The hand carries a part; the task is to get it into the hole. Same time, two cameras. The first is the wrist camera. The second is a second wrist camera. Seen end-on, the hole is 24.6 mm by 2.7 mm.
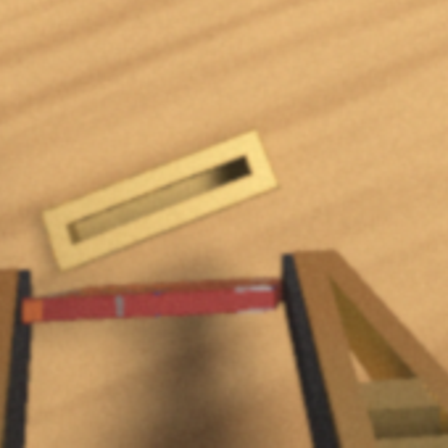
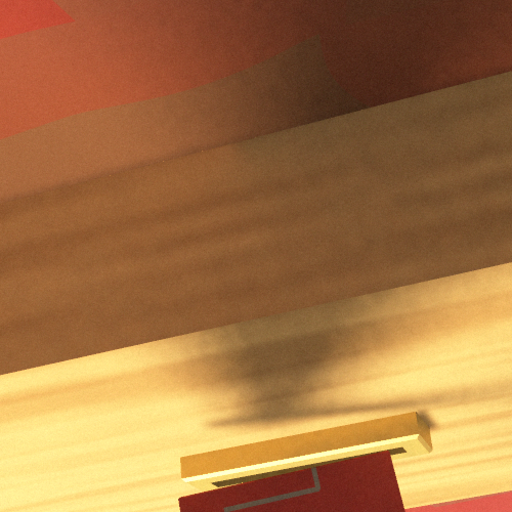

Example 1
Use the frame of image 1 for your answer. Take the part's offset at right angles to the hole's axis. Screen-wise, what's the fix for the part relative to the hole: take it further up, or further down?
Take it further up on the screen.
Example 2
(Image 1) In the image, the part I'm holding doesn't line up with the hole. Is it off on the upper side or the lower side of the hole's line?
lower
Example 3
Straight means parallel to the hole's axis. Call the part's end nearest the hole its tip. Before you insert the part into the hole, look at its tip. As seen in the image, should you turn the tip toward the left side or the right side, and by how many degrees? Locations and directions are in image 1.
The left side, 7 degrees
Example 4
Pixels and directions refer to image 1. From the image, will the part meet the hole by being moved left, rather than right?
Yes
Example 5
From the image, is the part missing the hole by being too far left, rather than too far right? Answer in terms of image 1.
No
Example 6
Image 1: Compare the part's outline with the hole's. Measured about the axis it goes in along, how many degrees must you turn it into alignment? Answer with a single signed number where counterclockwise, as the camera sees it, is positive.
+17 degrees
